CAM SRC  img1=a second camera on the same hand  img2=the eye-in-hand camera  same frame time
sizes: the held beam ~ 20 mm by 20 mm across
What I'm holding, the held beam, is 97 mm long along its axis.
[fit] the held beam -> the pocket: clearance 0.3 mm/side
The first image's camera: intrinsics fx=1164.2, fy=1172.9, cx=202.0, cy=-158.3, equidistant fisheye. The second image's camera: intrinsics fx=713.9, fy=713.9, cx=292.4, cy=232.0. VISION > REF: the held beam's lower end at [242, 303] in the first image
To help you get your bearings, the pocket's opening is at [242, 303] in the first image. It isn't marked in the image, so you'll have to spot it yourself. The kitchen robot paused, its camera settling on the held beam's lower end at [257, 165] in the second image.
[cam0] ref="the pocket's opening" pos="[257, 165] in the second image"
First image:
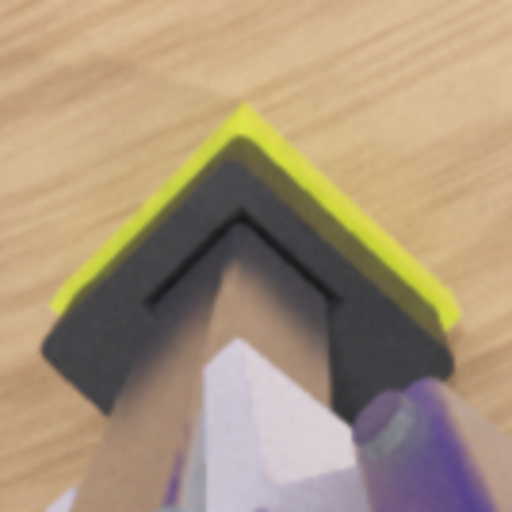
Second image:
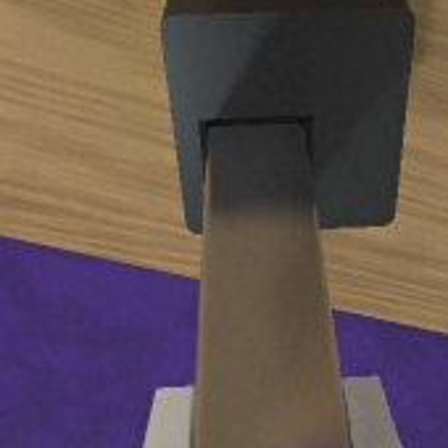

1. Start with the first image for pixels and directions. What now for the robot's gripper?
It's lined up and straight, so guide it straight in.
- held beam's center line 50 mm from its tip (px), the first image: [218, 427]
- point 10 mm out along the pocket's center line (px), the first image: [238, 323]
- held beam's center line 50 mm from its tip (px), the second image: [266, 342]
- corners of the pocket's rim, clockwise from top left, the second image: [205, 125], [306, 120], [306, 201], [213, 205]
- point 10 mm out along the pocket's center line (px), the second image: [259, 192]
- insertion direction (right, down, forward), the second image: [-0.06, -0.63, 0.77]
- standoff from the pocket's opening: 0 mm
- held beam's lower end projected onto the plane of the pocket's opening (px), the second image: [257, 165]
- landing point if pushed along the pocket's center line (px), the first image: [242, 303]
